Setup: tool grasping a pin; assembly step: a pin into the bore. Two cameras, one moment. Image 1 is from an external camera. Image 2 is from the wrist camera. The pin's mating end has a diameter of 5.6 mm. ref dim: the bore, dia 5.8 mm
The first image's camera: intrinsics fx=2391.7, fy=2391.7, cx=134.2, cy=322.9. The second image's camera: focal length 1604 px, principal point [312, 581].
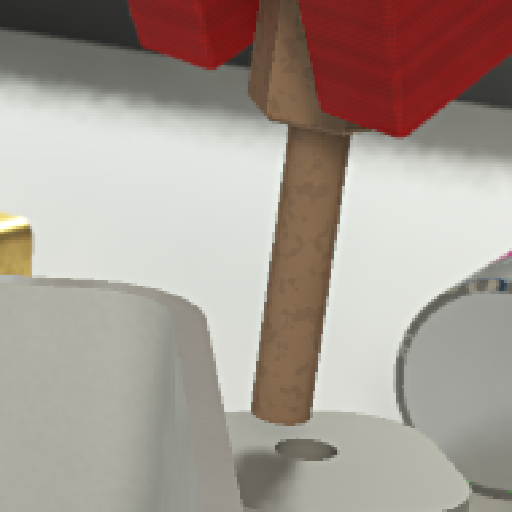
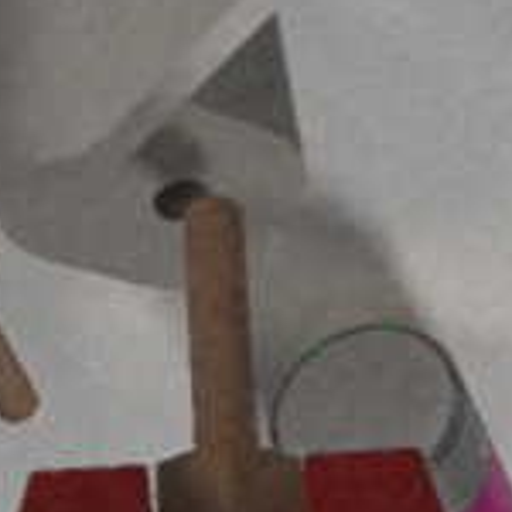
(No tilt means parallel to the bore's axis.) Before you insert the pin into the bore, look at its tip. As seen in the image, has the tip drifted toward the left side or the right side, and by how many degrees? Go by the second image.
The right side, 4.1 degrees

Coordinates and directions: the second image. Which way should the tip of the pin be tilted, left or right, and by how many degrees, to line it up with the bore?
Left, 4.1 degrees

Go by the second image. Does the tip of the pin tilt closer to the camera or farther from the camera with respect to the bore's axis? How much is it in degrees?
farther, 0.4°

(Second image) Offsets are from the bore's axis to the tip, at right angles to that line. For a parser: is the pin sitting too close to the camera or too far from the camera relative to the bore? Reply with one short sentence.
It is too close to the camera.

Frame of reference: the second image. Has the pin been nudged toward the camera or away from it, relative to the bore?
Toward it
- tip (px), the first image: [280, 413]
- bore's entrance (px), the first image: [306, 449]
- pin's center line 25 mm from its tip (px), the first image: [317, 150]
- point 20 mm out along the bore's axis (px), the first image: [325, 238]
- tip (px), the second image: [213, 215]
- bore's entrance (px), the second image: [183, 201]
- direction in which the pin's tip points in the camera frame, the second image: [-0.07, -0.88, 0.46]
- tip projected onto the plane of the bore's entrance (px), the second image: [209, 190]
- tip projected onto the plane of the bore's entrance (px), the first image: [277, 443]

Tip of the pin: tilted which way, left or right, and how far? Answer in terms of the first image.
2.9° to the left

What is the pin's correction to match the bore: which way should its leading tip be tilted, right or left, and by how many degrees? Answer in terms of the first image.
Right, 2.9 degrees
